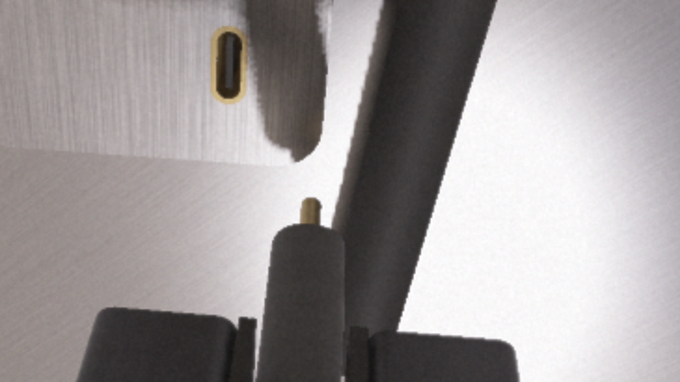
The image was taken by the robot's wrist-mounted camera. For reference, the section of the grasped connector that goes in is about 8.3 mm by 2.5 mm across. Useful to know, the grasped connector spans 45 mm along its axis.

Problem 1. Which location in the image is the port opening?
(228, 65)

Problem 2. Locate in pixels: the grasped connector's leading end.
(309, 224)

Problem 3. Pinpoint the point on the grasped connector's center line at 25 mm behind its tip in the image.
(299, 365)

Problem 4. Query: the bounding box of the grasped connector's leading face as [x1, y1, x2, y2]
[298, 195, 322, 252]

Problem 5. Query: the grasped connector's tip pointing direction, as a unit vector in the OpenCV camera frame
[0.12, -0.59, 0.80]

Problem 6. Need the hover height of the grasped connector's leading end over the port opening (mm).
6.9 mm

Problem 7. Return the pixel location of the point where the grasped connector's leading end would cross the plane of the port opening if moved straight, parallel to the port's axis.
(312, 192)

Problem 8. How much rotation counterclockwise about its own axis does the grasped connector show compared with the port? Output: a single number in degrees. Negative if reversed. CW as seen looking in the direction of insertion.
0

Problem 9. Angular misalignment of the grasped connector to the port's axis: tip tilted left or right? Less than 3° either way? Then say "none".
none

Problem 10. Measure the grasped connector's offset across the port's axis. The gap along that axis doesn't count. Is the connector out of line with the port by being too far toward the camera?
No
